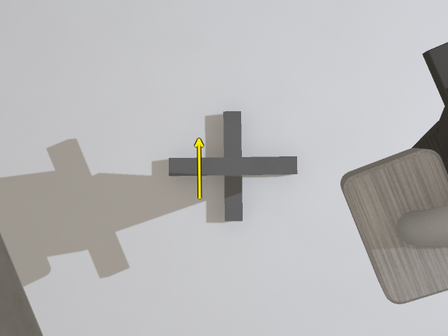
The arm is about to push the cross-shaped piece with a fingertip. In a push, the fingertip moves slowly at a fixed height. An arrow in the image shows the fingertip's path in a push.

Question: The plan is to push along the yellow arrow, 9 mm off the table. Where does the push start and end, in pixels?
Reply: From [199, 197] to [199, 139]

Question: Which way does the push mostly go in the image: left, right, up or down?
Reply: up

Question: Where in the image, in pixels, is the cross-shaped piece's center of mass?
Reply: [232, 166]

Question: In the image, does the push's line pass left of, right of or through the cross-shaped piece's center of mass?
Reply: Left of it

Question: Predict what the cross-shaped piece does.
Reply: It slides, and turns clockwise by about 35° (seen from above).
